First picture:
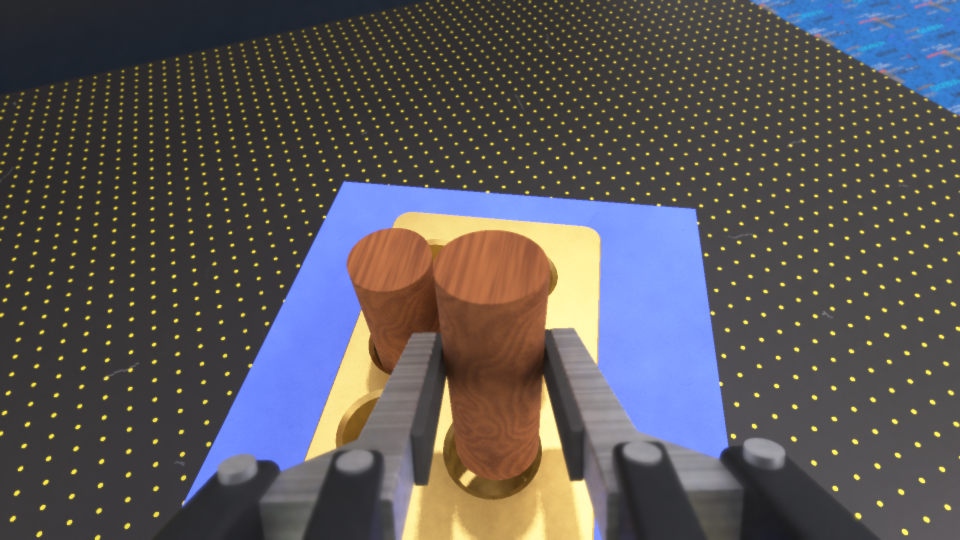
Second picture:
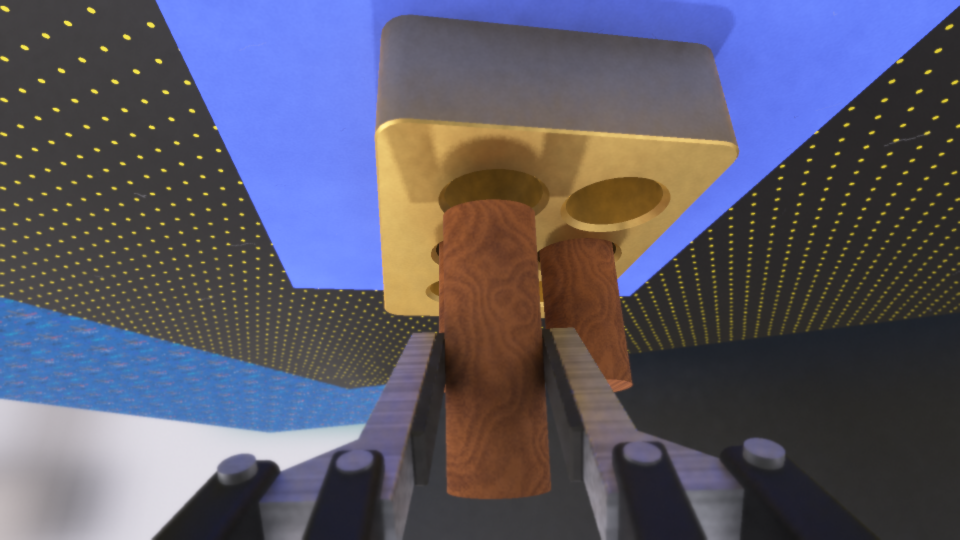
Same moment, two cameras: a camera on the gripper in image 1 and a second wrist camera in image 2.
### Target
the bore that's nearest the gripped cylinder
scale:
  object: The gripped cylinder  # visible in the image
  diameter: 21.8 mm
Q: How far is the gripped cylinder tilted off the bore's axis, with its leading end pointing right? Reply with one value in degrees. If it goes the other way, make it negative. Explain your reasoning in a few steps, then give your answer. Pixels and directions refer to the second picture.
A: Leading end at (488, 216)
50 mm back along its center line: (496, 437)
If it were straight, that would be at (497, 436)
The difference has a component of 1.1 px left
At about 4.83 px/mm, that's 1.1 / 4.83 = 0.2 mm
Its tail end leans asin(0.2 / 50) = 0° that way
Answer: 0
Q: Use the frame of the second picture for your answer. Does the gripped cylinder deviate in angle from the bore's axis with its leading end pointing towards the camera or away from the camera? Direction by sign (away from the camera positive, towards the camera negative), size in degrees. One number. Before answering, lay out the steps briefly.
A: If it were straight, the gripped cylinder would be seen about 61° from end-on
It's seen about 70° from end-on
Its tail end leans 70 - 61 = 9° away from the camera, so its leading end points towards the camera
Answer: -9
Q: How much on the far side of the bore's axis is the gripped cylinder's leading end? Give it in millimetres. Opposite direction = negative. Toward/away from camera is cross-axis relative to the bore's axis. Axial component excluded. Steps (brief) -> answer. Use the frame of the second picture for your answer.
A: The second picture: leading end at (488, 216), bore at (493, 200)
The first picture: leading end at (497, 440), bore at (492, 447)
Let g be the gap along the axis, d the offset away from the second picture's camera, and s the offset to the right in the second picture
s ≈ -1.4 mm
In the second picture it looks 3.6 mm out along the axis: 0.86 g + 0.51 d = 3.6
In the first picture it looks 1.7 mm out along the axis: 0.37 g + 0.93 d + 0.02 s = 1.7
Solving: g = 4.0 mm, d = 0.3 mm
Answer: +0.3
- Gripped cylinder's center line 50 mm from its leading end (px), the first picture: (492, 303)
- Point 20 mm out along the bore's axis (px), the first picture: (490, 415)
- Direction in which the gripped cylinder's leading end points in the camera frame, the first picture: [0.04, 0.76, 0.65]
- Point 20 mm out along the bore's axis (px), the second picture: (497, 277)
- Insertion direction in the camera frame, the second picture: [-0.03, -0.92, 0.40]
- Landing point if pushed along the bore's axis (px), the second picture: (488, 201)
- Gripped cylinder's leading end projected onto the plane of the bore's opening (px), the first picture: (497, 446)
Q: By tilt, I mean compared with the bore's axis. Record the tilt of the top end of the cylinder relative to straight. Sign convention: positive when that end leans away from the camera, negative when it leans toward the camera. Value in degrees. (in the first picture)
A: 10°
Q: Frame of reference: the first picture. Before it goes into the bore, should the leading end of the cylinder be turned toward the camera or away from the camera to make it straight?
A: away
